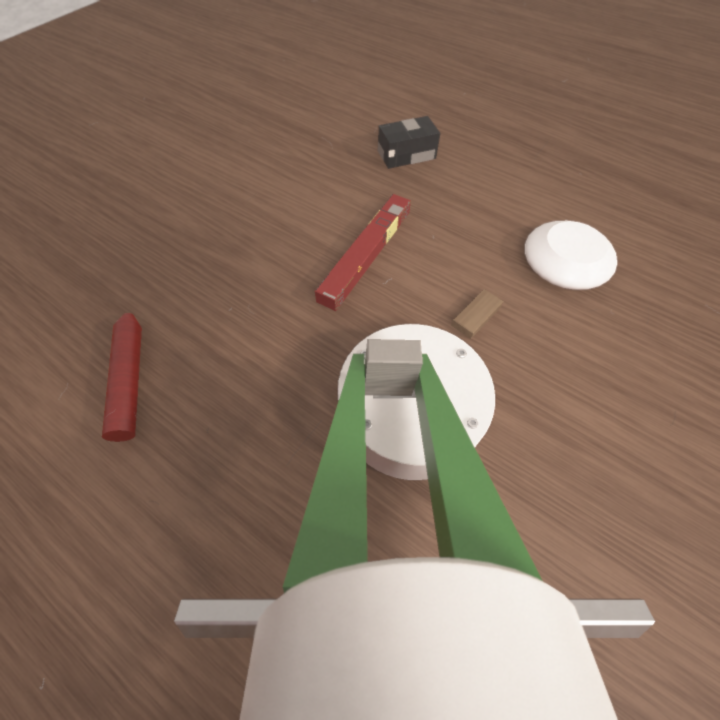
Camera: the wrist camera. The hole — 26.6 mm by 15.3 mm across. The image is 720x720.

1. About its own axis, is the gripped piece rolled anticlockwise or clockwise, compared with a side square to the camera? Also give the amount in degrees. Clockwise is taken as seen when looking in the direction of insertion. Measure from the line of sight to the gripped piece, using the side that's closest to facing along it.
13° anticlockwise
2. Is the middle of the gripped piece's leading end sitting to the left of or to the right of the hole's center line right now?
left
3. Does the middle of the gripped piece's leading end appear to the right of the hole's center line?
no
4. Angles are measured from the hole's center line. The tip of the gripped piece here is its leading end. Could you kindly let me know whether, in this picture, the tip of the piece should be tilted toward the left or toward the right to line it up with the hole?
The tip should be tilted toward the right.
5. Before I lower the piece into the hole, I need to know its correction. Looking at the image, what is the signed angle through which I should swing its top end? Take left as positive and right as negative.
2°
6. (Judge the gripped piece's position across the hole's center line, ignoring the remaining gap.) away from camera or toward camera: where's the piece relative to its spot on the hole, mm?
toward camera, 11 mm
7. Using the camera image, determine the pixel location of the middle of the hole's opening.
(397, 385)
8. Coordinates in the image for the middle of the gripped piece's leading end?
(387, 385)
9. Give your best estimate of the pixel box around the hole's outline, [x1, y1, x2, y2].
[372, 372, 423, 398]
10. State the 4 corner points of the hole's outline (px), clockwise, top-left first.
(372, 372), (420, 372), (423, 397), (372, 398)
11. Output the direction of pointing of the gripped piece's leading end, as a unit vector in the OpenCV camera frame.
[-0.04, 0.50, 0.86]
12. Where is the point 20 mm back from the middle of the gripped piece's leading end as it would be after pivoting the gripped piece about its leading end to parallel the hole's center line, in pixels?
(389, 365)
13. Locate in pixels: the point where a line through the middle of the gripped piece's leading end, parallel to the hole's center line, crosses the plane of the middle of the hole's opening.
(385, 402)
